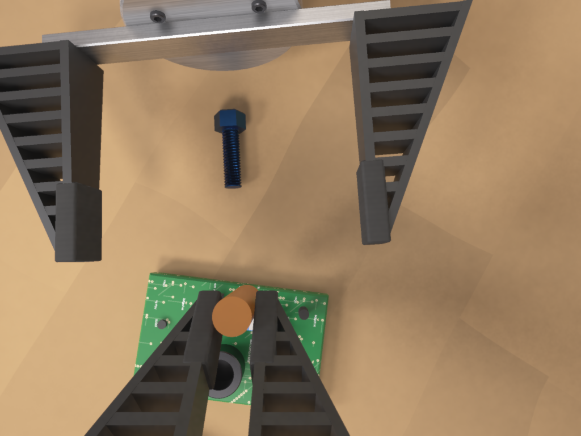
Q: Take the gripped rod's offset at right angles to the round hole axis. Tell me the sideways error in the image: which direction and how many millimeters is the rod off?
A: Right, 11.1 mm
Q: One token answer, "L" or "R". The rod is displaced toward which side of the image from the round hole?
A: R
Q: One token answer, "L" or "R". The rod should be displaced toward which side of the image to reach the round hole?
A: L
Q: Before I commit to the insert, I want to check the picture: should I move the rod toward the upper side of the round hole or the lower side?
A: Move it toward the lower side in the picture.
